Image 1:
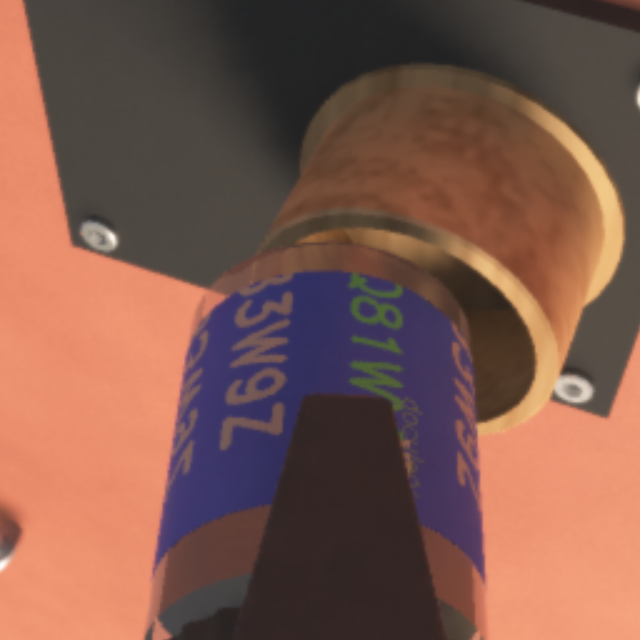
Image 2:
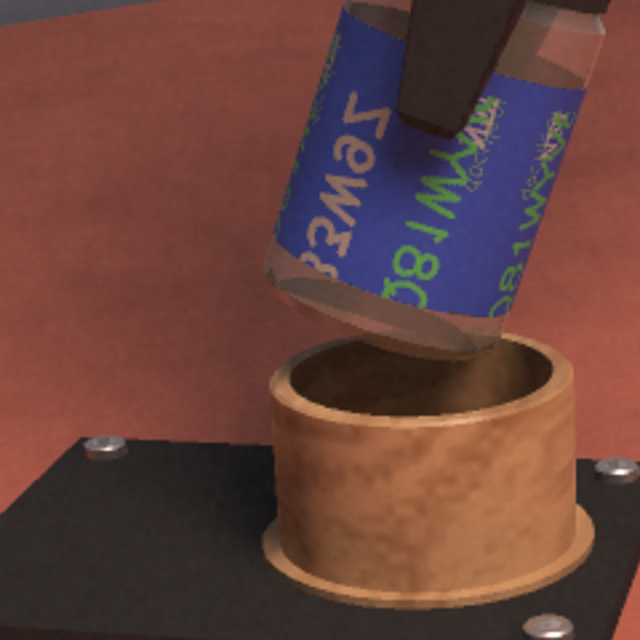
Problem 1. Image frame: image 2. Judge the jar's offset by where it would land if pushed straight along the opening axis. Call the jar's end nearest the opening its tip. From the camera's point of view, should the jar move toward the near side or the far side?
Toward the near side.
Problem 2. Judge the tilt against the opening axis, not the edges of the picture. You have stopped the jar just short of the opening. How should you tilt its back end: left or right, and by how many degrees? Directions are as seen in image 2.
Left, 20°
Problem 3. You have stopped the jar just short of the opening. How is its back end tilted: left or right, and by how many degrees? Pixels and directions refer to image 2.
Right, 20°
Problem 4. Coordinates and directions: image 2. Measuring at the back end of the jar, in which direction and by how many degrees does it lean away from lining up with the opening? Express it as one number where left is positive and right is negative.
-20°
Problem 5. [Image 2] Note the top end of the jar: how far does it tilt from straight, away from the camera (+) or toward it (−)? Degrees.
2°
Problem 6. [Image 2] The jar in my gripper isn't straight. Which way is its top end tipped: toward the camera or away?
Away from the camera.
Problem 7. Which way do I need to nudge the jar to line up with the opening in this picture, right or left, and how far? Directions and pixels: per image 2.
Right, 4.7 mm
